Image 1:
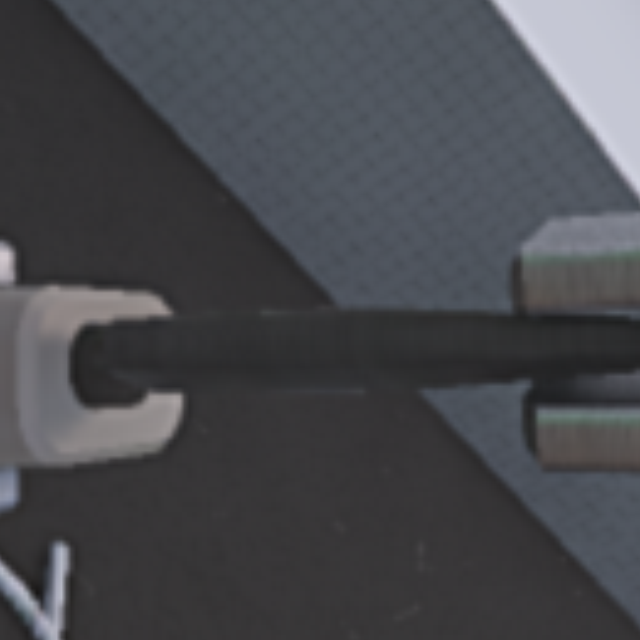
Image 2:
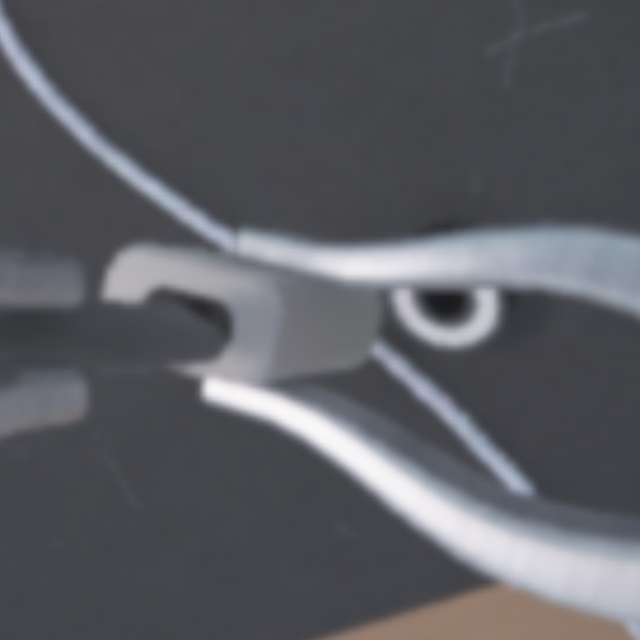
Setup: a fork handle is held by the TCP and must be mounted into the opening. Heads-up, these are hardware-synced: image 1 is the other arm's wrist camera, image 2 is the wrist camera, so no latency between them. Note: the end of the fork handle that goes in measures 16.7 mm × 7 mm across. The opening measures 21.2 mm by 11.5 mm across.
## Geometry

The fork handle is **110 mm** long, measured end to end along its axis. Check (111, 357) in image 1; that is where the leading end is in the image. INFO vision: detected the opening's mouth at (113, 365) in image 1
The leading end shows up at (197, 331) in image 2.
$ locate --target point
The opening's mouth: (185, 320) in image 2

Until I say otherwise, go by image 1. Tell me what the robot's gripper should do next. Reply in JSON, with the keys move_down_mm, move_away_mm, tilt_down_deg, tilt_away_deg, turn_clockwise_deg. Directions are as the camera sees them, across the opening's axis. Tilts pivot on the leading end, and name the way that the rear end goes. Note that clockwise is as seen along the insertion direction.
{"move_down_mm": 1.0, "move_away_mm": 4.1, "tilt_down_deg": 0, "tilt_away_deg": 0, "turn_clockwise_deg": -16}

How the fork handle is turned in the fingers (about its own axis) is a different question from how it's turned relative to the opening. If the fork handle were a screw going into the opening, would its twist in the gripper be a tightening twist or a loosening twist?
It would be a tightening twist of 31.0 degrees.

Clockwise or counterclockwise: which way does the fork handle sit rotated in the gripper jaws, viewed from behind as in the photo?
Clockwise

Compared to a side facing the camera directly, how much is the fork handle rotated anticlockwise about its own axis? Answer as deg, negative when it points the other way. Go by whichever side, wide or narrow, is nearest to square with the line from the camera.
-16.0
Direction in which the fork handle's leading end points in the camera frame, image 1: [-0.86, 0.03, 0.51]
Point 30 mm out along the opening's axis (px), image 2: (108, 322)
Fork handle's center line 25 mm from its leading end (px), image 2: (135, 334)
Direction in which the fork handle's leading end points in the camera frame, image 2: [0.41, 0.01, 0.91]
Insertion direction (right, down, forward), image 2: [0.41, 0.01, 0.91]
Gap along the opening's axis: 2.4 mm
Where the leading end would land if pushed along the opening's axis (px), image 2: (202, 330)
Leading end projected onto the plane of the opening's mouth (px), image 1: (96, 357)
